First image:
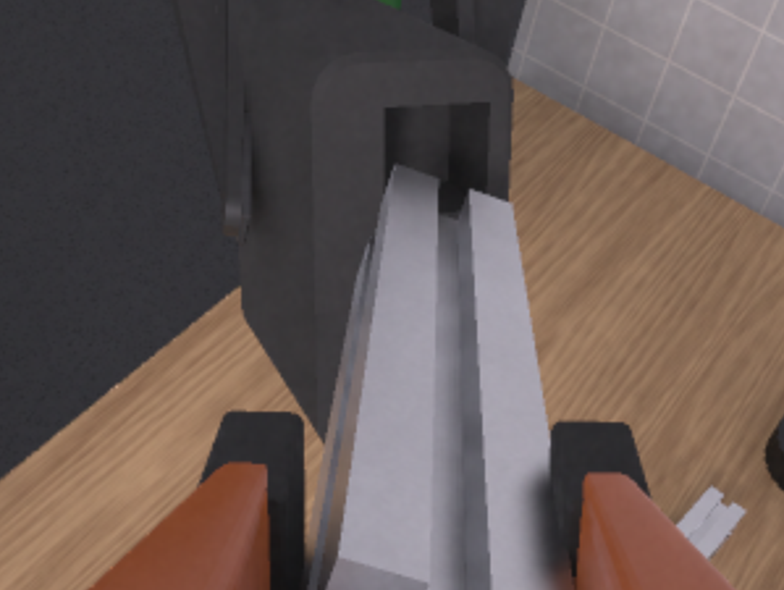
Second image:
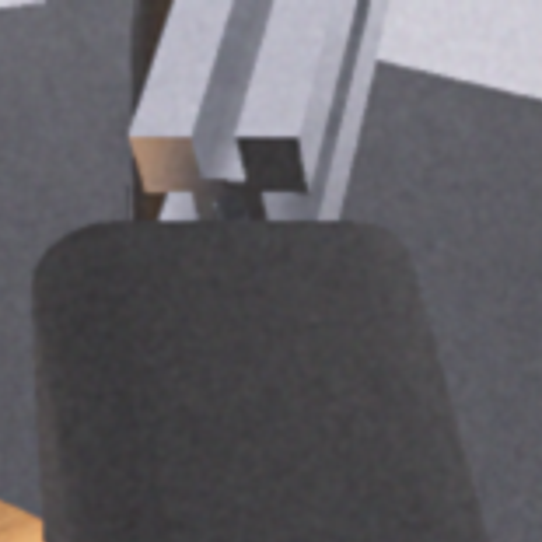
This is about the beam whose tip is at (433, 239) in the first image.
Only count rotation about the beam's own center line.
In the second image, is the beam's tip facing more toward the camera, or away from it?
toward
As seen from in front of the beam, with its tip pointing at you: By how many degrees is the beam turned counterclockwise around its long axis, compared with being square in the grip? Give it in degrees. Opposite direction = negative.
+17
